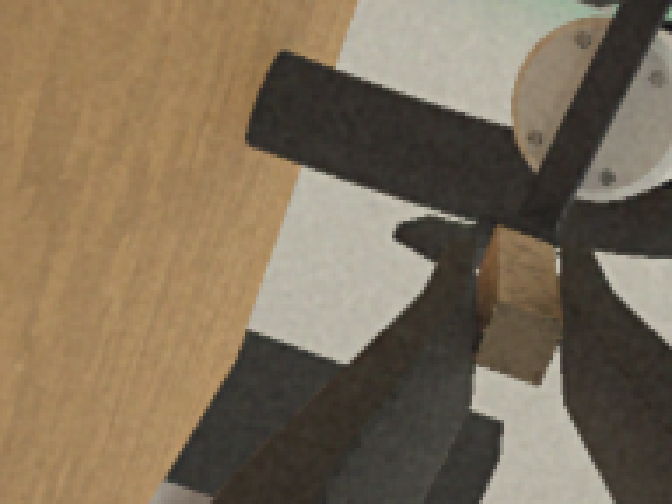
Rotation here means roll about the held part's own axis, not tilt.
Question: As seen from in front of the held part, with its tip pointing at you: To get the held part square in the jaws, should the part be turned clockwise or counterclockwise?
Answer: Clockwise
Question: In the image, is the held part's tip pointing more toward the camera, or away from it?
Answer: Away
